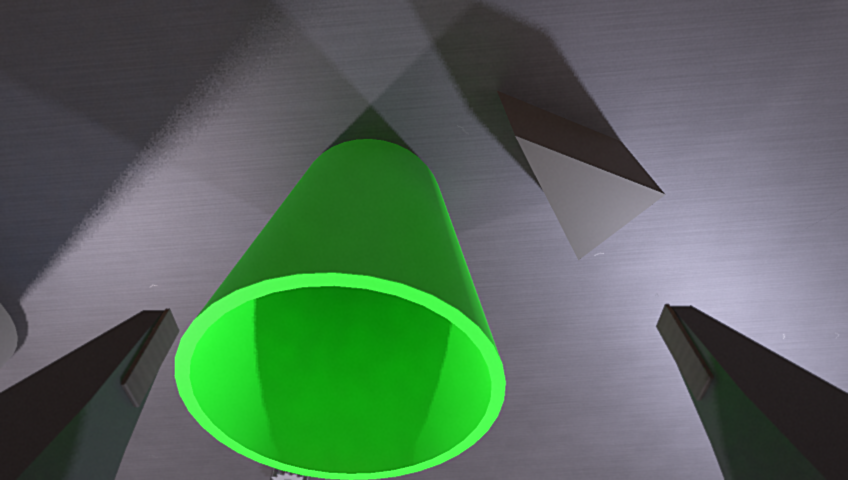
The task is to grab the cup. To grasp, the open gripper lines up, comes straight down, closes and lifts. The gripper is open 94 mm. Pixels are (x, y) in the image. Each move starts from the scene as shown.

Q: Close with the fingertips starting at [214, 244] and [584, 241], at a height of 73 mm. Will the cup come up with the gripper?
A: No

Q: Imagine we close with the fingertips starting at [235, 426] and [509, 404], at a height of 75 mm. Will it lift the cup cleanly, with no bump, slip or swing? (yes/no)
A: no

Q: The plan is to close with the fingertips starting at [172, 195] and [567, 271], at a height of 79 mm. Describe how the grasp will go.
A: It slips out as the fingers close.
